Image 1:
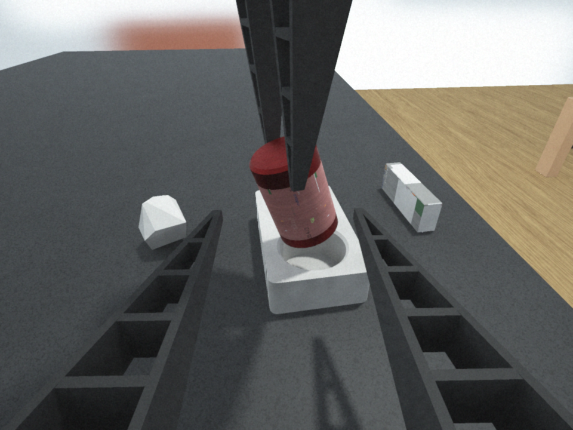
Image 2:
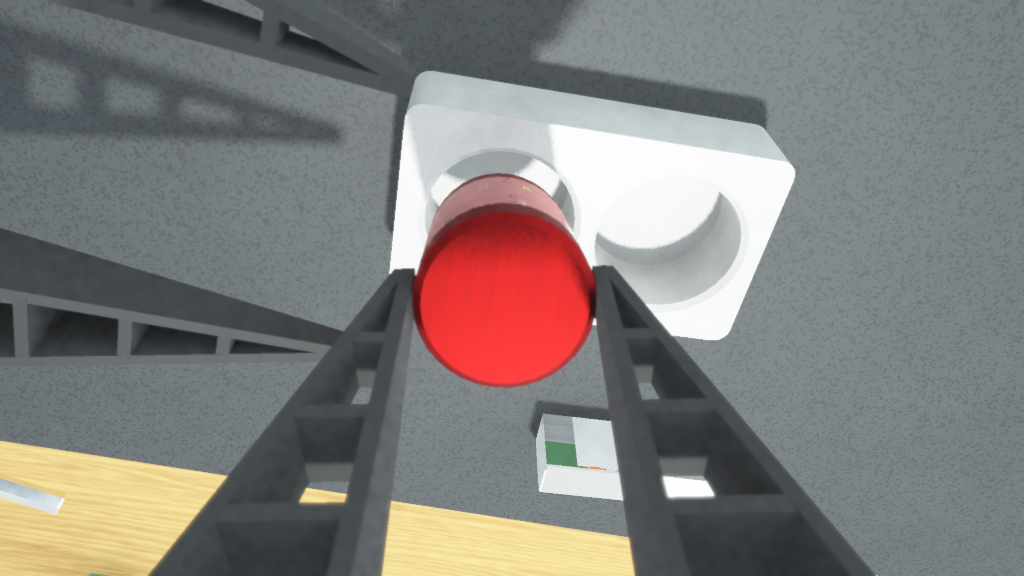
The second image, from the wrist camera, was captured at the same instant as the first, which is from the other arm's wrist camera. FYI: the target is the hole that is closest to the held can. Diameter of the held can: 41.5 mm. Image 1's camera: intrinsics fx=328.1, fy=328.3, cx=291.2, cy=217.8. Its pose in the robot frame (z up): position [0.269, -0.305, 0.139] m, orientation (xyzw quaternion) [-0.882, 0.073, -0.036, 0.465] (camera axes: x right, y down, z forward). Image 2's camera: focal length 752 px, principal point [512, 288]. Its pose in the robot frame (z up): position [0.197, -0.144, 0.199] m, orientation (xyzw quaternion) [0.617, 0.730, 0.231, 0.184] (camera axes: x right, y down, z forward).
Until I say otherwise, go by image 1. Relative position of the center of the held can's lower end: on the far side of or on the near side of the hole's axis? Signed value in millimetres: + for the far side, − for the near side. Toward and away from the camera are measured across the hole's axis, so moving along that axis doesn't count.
-1.6
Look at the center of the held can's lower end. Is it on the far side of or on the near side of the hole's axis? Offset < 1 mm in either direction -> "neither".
near side
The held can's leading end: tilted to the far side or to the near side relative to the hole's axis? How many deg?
far side, 6°
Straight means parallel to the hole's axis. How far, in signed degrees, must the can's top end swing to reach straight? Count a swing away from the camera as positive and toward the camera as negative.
+6°
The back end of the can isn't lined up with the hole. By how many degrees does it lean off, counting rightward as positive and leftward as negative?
-17°
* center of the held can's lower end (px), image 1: [309, 228]
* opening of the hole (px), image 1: [312, 245]
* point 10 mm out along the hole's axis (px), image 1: [313, 234]
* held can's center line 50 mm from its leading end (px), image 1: [287, 168]
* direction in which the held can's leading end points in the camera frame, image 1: [0.30, 0.74, 0.60]
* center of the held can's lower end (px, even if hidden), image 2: [498, 241]
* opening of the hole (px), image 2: [499, 224]
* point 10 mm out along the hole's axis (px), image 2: [499, 239]
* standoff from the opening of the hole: 16.2 mm
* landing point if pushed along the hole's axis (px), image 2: [498, 215]
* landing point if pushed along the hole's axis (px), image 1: [308, 246]
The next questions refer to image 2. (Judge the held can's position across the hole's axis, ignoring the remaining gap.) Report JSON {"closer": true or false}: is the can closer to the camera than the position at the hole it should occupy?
{"closer": true}
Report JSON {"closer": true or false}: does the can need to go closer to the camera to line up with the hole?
{"closer": false}
